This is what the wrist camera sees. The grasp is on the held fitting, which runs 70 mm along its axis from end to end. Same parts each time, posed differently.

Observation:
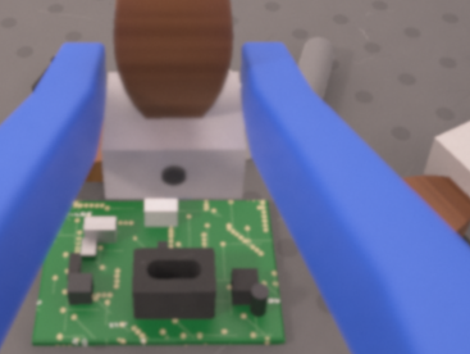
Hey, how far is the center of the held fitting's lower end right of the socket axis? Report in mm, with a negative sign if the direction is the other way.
0.0
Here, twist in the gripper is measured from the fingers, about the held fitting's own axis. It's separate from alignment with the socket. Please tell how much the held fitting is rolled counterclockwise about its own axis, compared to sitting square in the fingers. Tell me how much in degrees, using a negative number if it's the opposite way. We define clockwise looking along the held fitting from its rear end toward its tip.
0
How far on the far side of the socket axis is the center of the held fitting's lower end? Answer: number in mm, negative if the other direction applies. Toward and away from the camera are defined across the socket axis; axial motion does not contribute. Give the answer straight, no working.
0.0
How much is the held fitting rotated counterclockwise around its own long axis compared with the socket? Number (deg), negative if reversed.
0
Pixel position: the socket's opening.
[174, 269]
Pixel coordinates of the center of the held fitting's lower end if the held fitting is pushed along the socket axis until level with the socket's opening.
[174, 269]
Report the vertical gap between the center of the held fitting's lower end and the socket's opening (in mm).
31.1

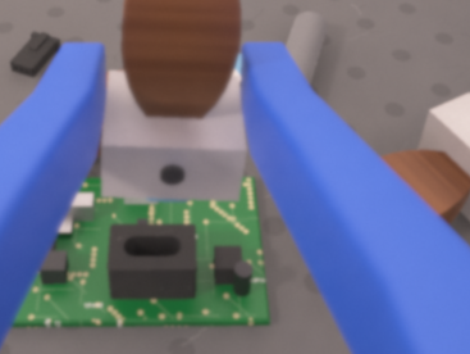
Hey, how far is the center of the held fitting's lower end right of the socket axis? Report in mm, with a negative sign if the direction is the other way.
3.8
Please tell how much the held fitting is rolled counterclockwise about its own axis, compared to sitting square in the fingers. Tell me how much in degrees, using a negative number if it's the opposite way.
0
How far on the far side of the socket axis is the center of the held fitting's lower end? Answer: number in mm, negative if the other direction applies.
1.3
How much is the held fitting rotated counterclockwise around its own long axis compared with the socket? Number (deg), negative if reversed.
0
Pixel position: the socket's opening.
[152, 246]
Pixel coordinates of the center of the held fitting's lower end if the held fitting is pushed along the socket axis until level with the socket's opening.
[168, 240]
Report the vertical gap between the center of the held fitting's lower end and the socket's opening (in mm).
17.7

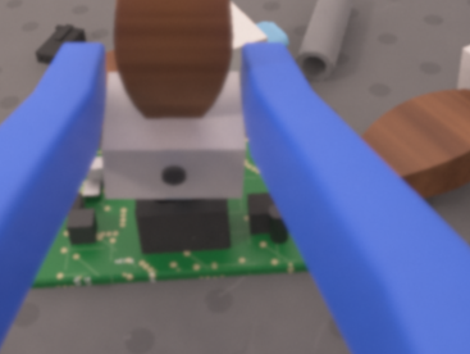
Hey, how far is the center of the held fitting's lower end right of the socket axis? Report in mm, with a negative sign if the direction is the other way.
-1.6
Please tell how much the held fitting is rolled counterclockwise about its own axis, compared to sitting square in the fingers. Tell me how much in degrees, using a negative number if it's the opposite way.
0
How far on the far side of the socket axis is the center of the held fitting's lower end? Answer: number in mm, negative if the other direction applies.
-0.8
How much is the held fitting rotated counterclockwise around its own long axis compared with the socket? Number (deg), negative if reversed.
0
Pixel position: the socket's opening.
[181, 192]
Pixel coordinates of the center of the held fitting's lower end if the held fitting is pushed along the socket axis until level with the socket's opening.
[174, 196]
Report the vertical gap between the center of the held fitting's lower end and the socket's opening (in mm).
1.6

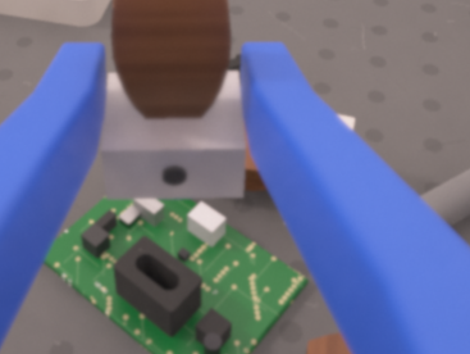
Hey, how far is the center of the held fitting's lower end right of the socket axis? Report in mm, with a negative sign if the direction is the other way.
5.0
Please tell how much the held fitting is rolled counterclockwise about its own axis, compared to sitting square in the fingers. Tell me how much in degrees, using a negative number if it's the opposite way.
0
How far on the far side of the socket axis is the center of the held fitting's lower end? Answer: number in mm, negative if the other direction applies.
-4.1
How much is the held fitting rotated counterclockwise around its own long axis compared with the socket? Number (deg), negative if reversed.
41
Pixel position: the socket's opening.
[157, 271]
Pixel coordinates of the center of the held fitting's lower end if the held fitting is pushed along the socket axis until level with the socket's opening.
[176, 285]
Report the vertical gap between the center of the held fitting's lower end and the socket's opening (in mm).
38.1

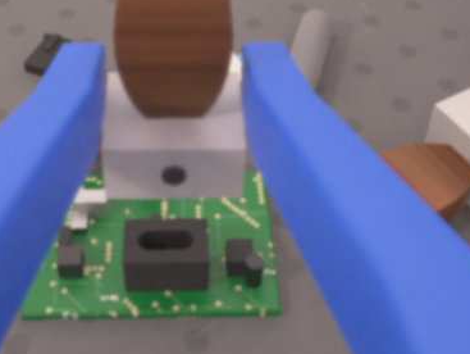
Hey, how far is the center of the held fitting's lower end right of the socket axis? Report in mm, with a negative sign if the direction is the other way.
2.4
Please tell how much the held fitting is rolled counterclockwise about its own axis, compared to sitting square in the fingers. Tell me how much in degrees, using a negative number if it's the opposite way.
0
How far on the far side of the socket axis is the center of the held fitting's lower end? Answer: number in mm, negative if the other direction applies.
-1.6
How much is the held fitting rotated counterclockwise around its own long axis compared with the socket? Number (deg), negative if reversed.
0
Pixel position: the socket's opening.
[165, 239]
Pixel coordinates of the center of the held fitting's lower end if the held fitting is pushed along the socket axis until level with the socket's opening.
[175, 244]
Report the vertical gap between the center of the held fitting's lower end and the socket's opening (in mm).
20.6

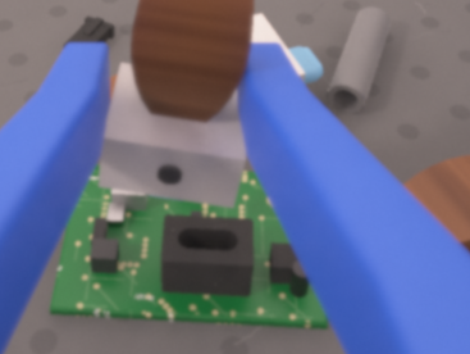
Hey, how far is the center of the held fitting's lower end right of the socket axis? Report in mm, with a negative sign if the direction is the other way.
-9.7
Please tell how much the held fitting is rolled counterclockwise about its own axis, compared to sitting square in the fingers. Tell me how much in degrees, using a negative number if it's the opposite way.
-6
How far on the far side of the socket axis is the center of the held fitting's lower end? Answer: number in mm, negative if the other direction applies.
5.6
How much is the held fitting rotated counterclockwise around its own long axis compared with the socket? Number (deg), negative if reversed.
-3
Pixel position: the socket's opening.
[207, 239]
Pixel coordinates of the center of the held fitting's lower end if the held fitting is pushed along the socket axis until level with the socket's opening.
[166, 218]
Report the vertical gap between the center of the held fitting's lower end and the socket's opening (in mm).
10.4

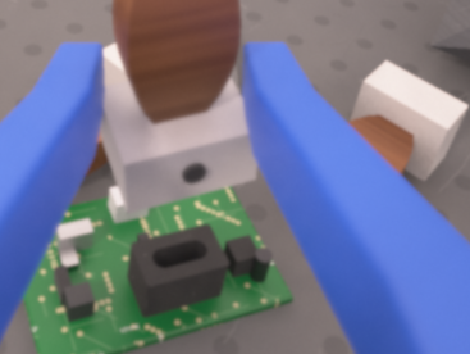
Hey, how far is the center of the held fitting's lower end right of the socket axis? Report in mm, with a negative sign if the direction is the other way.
-3.5
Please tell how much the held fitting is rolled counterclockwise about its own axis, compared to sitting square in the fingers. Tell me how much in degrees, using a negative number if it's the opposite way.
18
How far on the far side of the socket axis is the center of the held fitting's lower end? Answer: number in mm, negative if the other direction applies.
2.0
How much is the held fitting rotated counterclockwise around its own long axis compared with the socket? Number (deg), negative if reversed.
-3
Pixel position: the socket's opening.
[179, 253]
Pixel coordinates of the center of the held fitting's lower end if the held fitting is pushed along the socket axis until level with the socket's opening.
[166, 244]
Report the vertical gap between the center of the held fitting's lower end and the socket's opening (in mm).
19.3

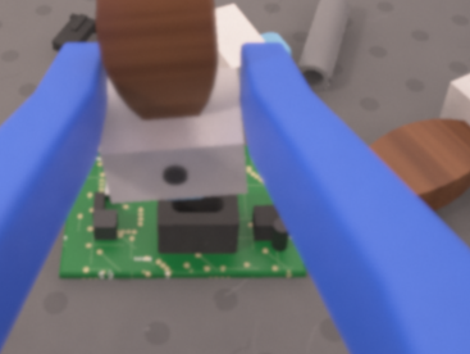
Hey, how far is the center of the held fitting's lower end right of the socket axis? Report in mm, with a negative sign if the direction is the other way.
-3.4
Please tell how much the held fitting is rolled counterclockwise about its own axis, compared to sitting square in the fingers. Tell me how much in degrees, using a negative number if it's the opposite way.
0
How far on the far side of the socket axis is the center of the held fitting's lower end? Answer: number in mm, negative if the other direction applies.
-13.7
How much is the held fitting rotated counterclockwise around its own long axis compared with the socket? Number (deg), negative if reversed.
0
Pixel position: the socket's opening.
[197, 204]
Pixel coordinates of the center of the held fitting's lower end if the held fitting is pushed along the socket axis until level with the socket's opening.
[183, 248]
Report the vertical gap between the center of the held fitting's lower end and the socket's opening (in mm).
22.1
